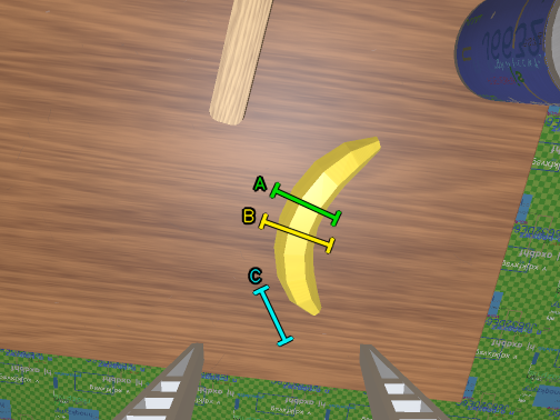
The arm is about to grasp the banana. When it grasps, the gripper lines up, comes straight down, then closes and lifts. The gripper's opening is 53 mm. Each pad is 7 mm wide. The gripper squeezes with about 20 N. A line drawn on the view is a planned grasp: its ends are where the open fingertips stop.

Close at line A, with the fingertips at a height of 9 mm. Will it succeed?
Yes.
